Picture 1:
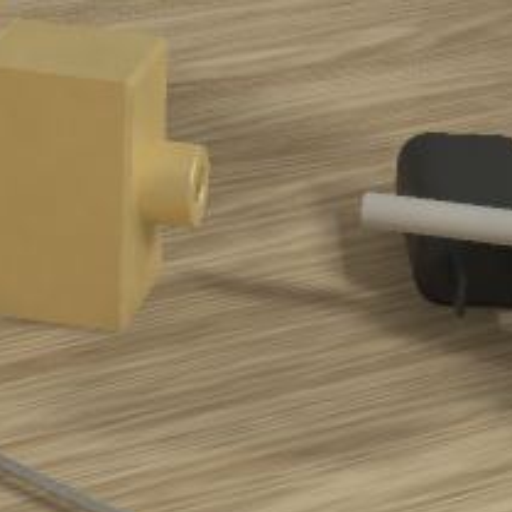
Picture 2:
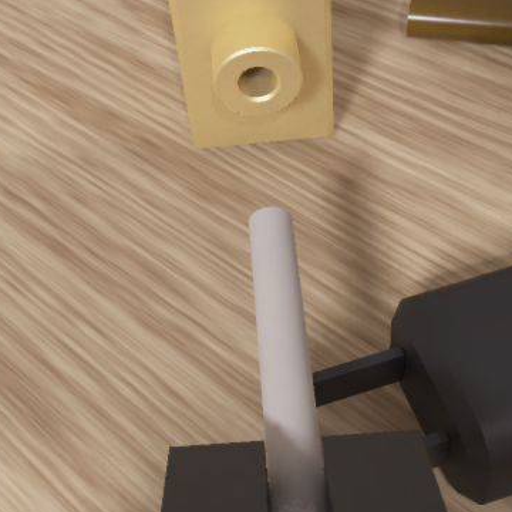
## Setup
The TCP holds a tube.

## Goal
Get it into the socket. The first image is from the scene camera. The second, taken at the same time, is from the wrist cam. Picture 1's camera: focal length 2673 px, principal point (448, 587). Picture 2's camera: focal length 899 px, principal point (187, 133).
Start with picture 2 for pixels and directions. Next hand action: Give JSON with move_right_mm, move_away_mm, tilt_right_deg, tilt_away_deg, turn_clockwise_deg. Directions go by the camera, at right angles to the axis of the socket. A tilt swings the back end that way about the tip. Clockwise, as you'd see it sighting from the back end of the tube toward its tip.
{"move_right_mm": 0.1, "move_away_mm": 0.0, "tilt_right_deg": 0, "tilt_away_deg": 0, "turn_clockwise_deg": 0}
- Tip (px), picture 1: (364, 208)
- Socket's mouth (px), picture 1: (200, 187)
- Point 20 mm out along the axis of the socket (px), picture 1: (312, 202)
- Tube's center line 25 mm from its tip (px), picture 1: (506, 227)
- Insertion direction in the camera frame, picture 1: [-0.99, -0.14, 0.09]
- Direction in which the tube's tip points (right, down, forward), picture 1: [-0.99, -0.14, 0.09]
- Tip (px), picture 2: (270, 221)
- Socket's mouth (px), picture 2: (257, 84)
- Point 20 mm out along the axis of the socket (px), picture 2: (266, 174)
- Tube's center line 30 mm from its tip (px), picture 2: (290, 423)
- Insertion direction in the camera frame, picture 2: [-0.01, -0.69, 0.73]
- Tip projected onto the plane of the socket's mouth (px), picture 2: (256, 84)
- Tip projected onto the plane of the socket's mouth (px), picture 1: (200, 187)
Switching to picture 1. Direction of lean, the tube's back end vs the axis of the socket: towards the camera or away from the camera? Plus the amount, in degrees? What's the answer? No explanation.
0°
